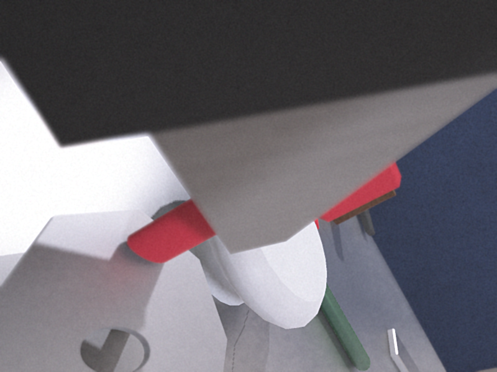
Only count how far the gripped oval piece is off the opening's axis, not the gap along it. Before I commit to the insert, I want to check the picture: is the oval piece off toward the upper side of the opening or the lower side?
It's off toward the upper side in the picture.

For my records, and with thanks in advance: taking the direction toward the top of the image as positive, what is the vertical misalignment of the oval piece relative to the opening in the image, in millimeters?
+13.9 mm

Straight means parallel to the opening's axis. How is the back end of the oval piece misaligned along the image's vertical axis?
Tilted up

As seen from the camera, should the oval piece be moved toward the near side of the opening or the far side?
near

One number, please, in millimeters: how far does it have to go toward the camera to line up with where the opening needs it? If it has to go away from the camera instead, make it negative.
+12.6 mm

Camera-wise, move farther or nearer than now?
Nearer

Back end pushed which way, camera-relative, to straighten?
Toward the camera.

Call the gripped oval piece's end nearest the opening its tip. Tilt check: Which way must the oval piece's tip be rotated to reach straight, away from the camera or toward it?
The tip must be rotated 7° away from the camera.
